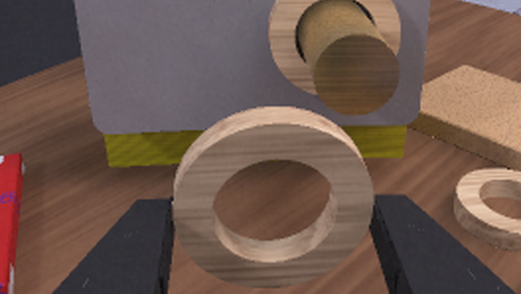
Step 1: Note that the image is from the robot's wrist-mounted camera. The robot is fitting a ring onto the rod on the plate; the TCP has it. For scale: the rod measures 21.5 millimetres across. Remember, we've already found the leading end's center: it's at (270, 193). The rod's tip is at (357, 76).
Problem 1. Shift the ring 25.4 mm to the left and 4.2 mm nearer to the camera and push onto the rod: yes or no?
No. That move goes the wrong way. Swing the ring's tail end 2° to the left and 3° nearer to the camera, pivoting on its leading end. Move the ring 25.4 mm to the right and 4.2 mm nearer to the camera. Then guide it straight on.
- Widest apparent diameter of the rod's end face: 87 px
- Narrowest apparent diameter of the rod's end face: 80 px
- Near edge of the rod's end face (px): (346, 36)
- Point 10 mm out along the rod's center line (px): (365, 92)
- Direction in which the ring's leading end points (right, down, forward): [-0.04, -0.62, 0.79]
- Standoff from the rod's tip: 34.4 mm
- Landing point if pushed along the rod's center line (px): (262, 119)
